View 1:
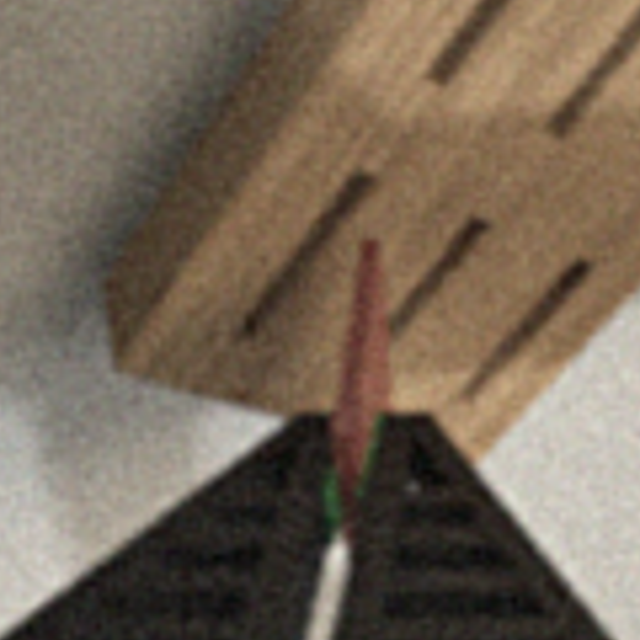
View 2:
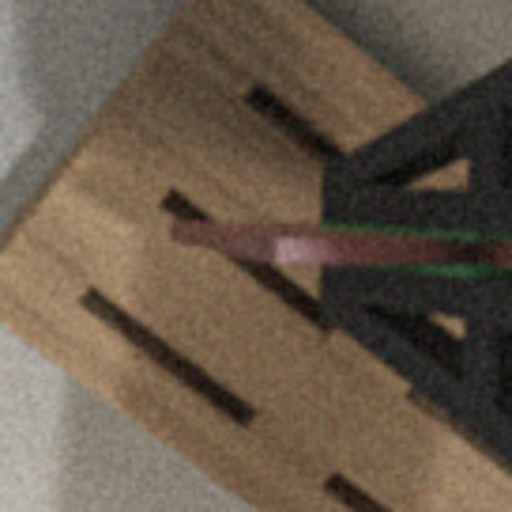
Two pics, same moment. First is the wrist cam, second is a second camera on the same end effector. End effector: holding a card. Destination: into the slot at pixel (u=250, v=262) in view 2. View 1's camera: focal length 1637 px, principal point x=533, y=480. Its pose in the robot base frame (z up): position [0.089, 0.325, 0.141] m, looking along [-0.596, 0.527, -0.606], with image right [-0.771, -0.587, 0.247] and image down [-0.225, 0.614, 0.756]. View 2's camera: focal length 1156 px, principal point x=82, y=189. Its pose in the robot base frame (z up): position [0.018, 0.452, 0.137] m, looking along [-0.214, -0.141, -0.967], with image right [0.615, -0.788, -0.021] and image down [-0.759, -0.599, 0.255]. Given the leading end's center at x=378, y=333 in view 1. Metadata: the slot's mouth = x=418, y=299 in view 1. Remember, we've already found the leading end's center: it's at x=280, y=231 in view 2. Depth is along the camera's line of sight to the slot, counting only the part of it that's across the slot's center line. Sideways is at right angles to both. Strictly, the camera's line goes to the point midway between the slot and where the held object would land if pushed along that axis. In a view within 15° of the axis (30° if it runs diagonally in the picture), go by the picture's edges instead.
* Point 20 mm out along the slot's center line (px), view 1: x=458, y=434
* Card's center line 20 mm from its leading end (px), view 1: x=363, y=453
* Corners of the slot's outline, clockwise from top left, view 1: x=472, y=217, x=492, y=225, x=368, y=375, x=349, y=369
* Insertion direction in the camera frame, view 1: [-0.25, -0.76, 0.61]
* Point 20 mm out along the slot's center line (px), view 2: x=275, y=329
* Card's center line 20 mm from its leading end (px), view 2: x=358, y=242
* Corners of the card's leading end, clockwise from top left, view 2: x=169, y=220, x=387, y=222, x=386, y=242, x=169, y=241
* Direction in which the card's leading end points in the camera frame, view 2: [-0.18, -0.01, 0.98]
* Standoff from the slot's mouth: 6.1 mm
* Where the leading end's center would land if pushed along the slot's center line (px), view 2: x=272, y=215
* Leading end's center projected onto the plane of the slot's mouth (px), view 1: x=368, y=294
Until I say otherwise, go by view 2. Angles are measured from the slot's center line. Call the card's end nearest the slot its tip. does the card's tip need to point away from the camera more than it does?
no
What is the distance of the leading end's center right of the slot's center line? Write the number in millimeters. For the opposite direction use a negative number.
+4.3
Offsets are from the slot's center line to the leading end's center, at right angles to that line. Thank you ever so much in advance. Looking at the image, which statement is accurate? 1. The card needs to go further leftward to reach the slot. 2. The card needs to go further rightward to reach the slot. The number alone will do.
1
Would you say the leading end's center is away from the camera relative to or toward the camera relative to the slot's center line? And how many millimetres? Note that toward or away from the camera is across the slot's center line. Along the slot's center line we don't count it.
Toward, 4.0 mm
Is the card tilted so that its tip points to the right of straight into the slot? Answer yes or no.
no
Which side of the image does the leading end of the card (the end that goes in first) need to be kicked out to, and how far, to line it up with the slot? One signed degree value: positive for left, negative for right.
-16°
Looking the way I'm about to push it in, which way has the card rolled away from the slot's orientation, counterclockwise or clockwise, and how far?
Counterclockwise, 36°.
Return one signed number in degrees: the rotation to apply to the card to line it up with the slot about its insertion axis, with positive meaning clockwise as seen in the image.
36
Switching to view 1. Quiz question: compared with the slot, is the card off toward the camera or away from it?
Toward it
